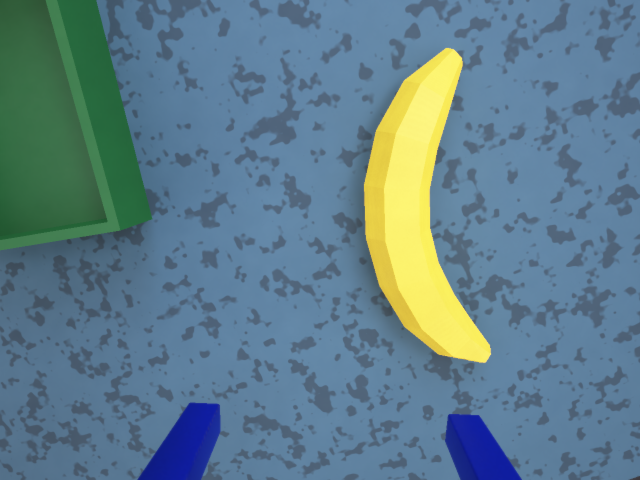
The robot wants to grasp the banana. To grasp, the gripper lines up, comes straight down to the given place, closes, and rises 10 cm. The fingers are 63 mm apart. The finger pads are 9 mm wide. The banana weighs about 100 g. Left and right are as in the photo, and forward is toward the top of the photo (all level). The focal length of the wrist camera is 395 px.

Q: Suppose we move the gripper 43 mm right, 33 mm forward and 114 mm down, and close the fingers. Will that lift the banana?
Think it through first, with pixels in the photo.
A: Open fingertips: (352, 228) and (470, 232)
Their height above the table: 12 mm
Way in: clear.
The fingers overlap it by 18 mm from their tips.
Width at the pads: 35 mm
Once gripped, the pads press on it about 10° from head-on.
Weight: about 100 g
Center of mass: (415, 229), 10 mm horizontally from the middle of where it's gripped
The pads can hold that.
Answer: Yes

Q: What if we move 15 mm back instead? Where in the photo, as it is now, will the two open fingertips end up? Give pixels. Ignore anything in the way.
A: (222, 463) and (443, 473)

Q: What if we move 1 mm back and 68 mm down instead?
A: (262, 321) and (402, 326)
